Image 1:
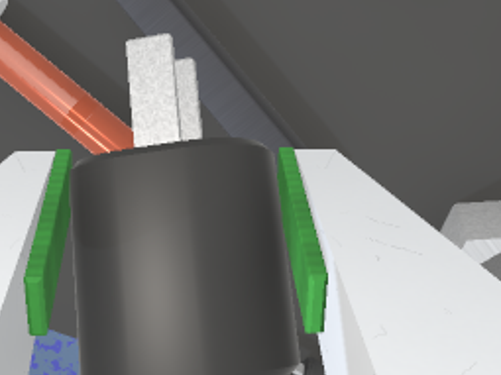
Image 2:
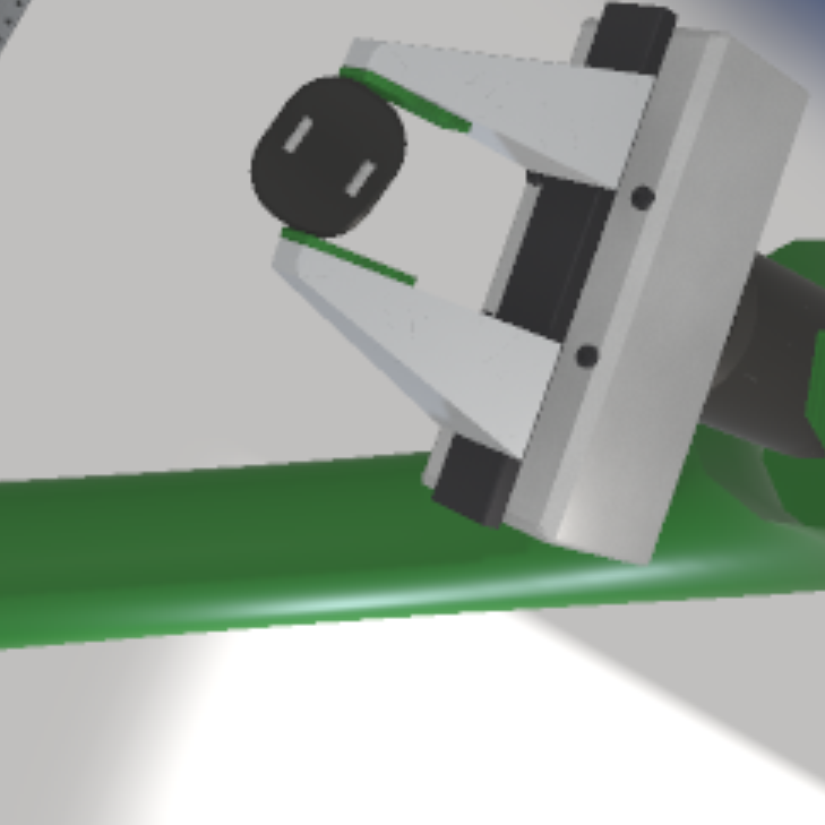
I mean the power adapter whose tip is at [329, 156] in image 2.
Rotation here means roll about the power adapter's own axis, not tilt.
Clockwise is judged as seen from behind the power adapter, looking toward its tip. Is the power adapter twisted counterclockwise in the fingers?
Yes
